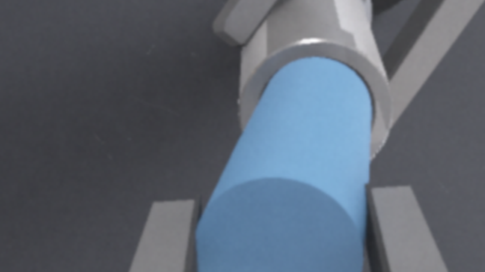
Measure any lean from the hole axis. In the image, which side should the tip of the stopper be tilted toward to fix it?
Left
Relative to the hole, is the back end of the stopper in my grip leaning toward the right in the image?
No
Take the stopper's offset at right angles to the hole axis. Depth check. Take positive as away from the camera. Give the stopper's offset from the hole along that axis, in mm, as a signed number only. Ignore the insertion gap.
-2.3
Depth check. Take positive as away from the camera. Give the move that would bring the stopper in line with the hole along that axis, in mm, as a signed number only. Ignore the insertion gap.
+2.3
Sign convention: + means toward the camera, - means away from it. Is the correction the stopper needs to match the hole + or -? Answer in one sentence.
The correction is -.
